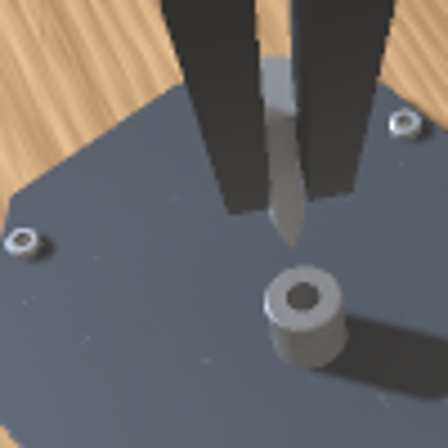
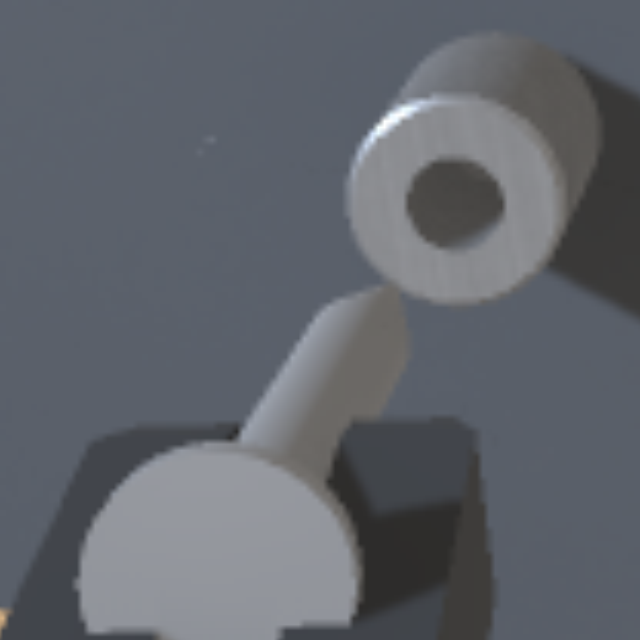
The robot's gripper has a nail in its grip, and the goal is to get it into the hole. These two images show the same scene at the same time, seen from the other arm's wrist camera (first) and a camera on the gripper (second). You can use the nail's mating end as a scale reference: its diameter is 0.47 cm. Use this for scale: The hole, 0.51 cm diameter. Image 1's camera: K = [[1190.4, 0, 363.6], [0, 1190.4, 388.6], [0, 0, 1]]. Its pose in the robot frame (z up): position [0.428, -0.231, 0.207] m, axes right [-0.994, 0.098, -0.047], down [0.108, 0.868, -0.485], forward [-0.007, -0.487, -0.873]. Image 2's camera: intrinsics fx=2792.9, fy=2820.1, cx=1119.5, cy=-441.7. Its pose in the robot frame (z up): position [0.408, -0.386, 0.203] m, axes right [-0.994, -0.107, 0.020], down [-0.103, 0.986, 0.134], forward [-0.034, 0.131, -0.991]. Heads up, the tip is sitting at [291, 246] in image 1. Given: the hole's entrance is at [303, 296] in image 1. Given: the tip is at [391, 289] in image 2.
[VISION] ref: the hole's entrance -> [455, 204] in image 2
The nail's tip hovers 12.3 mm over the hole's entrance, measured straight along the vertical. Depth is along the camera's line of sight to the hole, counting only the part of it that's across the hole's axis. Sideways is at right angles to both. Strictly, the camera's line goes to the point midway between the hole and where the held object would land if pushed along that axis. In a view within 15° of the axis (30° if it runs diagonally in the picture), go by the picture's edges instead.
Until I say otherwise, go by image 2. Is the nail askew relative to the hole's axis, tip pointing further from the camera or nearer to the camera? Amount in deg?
Further, 2.1 degrees

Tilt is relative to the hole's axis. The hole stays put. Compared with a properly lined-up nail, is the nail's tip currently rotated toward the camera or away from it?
The tip is rotated 2.1° away from the camera.

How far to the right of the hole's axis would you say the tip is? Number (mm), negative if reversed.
-0.5
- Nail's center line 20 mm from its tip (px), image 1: [278, 147]
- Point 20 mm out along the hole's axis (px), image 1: [289, 213]
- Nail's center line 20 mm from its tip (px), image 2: [286, 468]
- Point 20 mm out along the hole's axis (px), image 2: [360, 364]
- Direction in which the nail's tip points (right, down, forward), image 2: [-0.04, -0.11, 0.99]
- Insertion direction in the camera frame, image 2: [-0.02, -0.13, 0.99]
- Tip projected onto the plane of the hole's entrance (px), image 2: [447, 197]
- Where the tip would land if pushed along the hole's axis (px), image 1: [300, 295]
